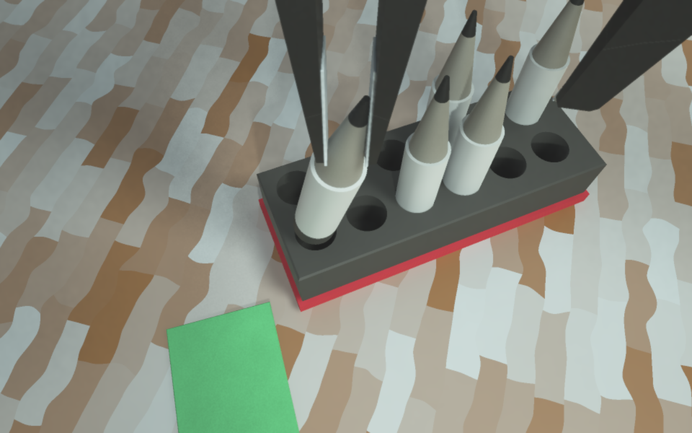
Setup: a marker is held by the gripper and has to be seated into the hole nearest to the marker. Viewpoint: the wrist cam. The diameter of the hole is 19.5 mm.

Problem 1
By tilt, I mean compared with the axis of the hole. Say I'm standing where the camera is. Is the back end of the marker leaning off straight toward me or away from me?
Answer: Toward
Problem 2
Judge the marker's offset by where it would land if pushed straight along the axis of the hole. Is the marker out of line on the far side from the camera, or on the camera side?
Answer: On the camera side, 0.9 mm.
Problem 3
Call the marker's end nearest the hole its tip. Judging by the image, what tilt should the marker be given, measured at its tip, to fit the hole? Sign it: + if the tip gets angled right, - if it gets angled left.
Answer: 9°
